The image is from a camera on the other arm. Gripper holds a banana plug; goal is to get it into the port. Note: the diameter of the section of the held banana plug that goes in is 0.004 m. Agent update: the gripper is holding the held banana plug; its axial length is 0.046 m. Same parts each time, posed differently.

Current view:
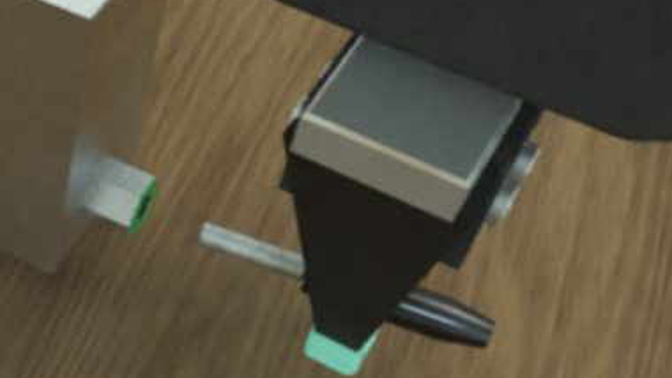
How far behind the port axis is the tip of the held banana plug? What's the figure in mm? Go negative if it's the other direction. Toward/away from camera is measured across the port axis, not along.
-0.2
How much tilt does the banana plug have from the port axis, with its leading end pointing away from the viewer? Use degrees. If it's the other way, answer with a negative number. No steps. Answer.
-5

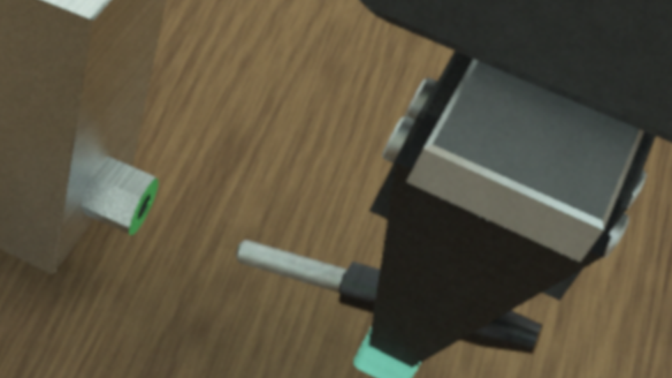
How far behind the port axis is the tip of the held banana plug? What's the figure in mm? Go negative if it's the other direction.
4.1
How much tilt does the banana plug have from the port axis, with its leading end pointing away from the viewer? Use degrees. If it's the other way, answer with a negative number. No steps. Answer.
8

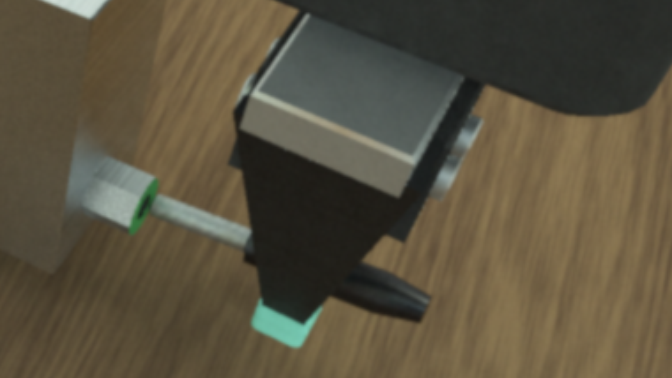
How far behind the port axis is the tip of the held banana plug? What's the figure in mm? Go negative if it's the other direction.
4.0
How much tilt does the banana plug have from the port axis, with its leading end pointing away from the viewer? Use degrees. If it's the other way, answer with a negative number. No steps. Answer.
4

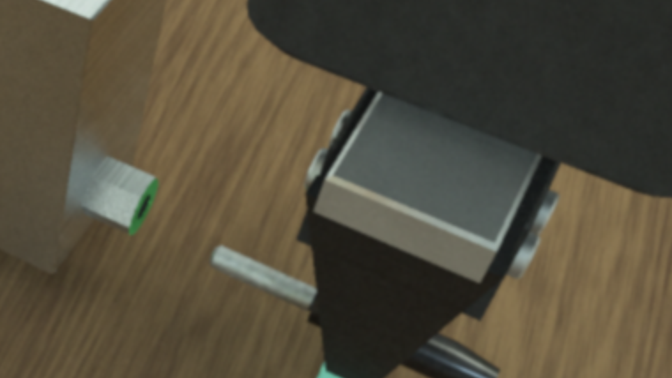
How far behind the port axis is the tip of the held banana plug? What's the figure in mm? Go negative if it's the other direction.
2.7
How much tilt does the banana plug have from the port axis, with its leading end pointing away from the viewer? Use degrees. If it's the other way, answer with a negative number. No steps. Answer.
0

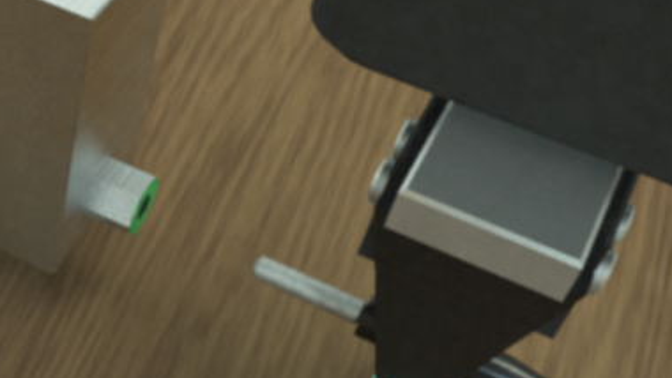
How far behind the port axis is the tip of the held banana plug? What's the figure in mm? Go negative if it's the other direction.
-1.1
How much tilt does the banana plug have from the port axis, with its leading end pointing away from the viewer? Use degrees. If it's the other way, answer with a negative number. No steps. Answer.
0

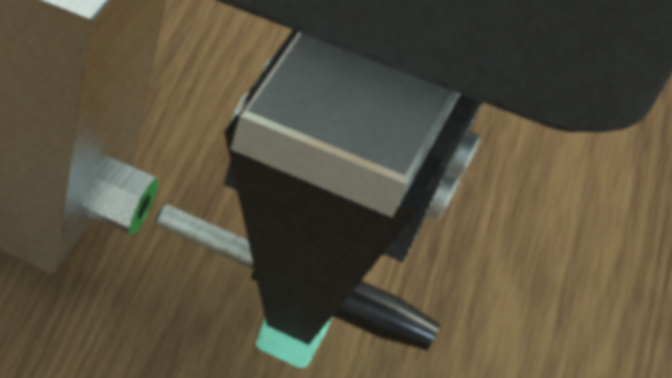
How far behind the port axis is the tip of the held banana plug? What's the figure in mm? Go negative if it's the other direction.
0.0
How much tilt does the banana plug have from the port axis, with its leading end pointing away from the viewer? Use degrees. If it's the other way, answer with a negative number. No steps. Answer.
0

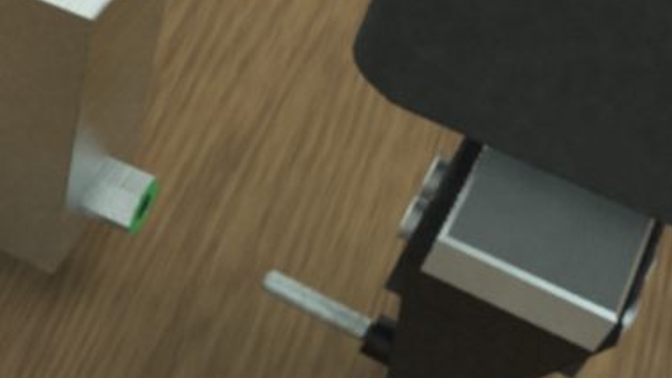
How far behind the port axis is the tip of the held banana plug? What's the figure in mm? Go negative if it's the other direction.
2.3
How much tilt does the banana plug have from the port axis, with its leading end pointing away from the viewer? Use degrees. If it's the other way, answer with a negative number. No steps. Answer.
-2

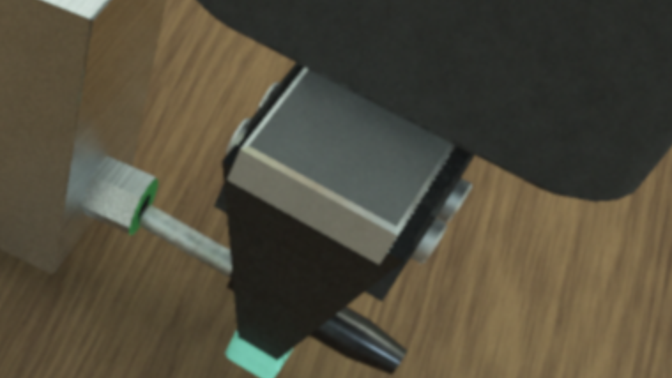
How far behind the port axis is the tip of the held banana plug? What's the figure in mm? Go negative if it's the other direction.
0.0
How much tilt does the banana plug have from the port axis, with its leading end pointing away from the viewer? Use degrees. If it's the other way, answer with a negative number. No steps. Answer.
-2
